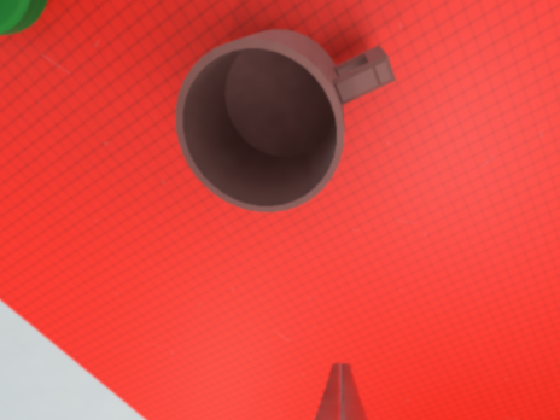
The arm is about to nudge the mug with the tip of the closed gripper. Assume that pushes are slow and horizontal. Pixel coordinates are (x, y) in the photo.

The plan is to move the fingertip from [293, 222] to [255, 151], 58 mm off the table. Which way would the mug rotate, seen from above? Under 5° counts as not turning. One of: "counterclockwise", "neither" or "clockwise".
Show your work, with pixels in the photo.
In the photo, it goes mostly up.
The center of mass is at [283, 107]. Projected to the push's height, it's at [279, 115].
The push's line passes left of the center of mass.
Pushing up, left of the center of mass, turns it clockwise.
Answer: clockwise
